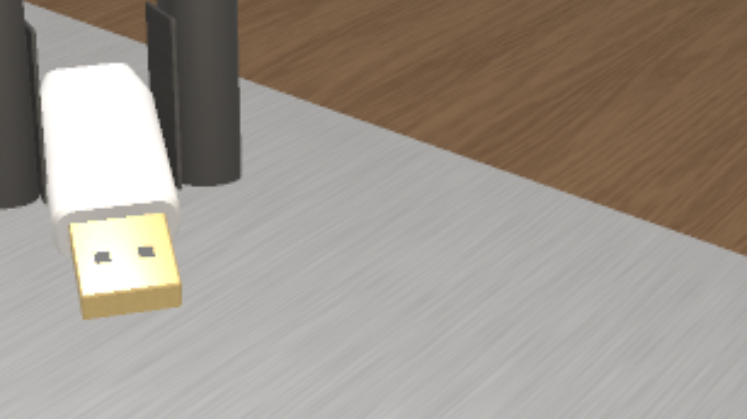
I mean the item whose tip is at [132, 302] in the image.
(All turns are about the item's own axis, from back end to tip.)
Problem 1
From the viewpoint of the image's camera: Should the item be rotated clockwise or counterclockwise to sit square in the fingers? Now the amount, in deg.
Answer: clockwise, 5 degrees
